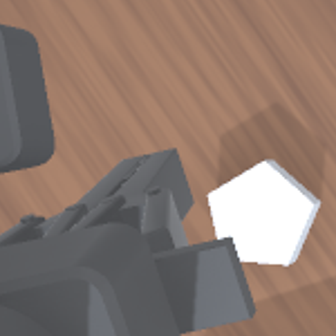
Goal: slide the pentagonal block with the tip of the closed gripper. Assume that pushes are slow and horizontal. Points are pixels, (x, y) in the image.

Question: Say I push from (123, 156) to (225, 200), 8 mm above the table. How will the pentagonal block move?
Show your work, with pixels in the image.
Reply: In the image, it goes mostly right.
The center of mass is at (263, 215).
The push's line passes through the center of mass.
Pushing right, through the center of mass, slides it with almost no turn.
Answer: It slides along with almost no turn.
